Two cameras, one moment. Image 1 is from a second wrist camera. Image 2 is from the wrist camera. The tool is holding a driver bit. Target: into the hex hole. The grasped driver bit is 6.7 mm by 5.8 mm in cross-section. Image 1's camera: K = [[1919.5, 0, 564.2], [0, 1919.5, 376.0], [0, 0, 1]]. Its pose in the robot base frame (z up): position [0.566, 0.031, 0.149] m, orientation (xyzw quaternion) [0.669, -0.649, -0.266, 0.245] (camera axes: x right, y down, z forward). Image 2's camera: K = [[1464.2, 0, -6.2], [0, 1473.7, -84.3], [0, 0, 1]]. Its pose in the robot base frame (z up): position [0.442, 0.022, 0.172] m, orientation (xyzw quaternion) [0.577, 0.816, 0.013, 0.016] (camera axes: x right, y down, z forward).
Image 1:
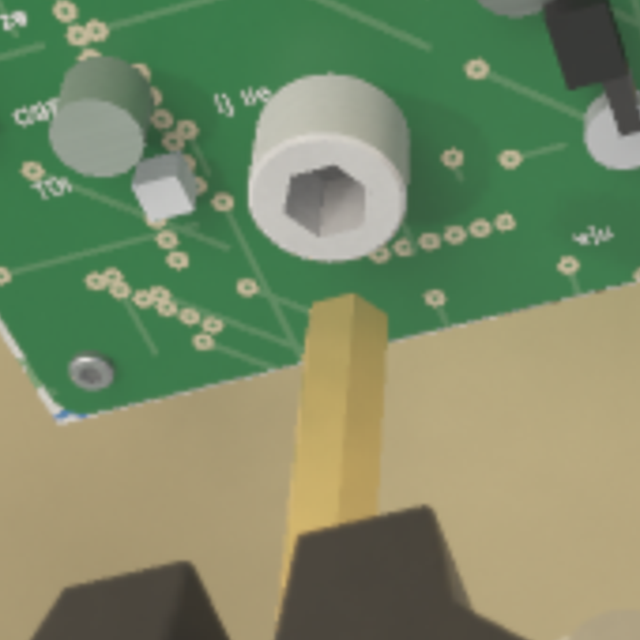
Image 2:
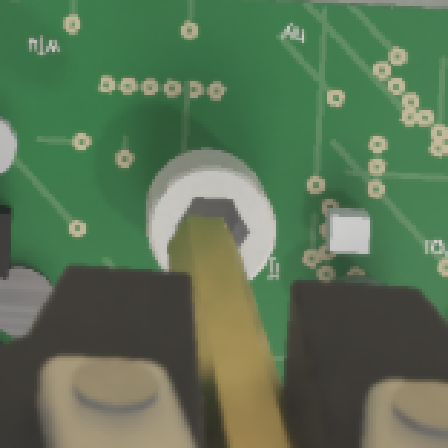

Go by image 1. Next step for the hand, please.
Shift the driver bit 2 mm to the left and 1 mm nearer to the camera. Then push it straight in.
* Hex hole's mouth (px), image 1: (327,201)
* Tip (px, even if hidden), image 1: (347,323)
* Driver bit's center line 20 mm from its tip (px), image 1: (332,510)
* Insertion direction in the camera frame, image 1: [-0.03, -0.66, 0.75]
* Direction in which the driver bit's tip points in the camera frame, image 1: [-0.03, -0.66, 0.75]
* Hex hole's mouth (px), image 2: (211,230)
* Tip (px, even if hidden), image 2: (202,246)
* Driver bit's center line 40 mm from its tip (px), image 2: (237,408)
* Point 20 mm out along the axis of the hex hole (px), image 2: (226,287)
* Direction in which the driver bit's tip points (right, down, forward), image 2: [0.09, -0.04, 1.00]
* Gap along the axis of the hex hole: 14 mm
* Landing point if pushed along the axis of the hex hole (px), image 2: (194,210)
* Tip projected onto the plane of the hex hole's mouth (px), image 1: (355,214)
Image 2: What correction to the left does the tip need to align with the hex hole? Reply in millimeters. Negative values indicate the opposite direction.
-2
